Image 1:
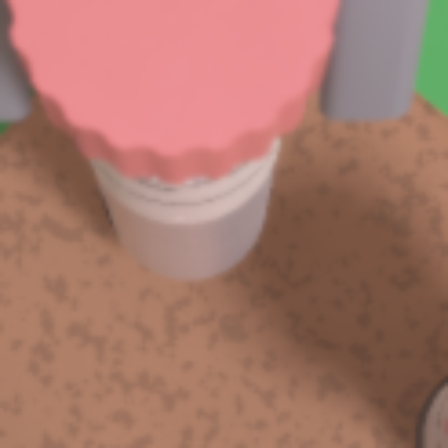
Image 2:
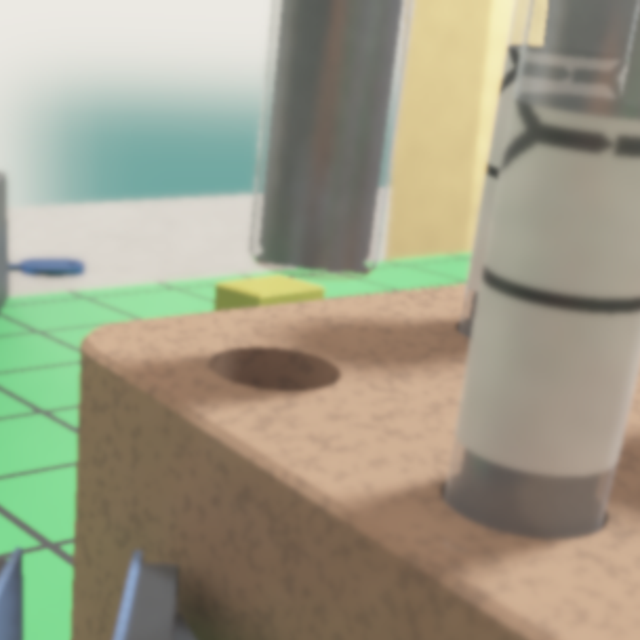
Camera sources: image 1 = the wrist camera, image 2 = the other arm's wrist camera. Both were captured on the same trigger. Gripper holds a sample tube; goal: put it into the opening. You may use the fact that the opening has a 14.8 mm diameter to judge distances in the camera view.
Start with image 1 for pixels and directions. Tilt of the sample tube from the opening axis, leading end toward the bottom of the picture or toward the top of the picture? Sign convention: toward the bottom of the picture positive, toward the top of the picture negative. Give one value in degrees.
0.0
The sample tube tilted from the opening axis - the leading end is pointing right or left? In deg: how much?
Right, 0.4°
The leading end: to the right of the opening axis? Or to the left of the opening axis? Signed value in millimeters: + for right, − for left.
+1
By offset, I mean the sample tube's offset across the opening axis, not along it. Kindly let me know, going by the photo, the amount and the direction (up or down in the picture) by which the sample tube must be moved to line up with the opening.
Up, 3 mm
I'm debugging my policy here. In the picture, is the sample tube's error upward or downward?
Downward
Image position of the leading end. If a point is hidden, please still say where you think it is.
[188, 204]
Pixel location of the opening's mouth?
[180, 187]
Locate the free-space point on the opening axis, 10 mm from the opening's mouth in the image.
[180, 176]
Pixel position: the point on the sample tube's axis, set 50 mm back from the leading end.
[183, 137]
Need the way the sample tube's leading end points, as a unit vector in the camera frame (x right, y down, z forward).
[0.01, 0.03, 1.00]
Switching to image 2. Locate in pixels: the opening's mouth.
[274, 368]
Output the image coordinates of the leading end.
[312, 264]
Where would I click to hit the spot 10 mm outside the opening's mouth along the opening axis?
[284, 279]
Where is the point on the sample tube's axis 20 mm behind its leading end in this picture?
[334, 67]
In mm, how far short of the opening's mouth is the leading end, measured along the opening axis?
12 mm
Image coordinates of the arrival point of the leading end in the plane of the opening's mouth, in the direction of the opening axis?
[300, 370]
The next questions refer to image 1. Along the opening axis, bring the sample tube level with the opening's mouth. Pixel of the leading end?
[188, 216]
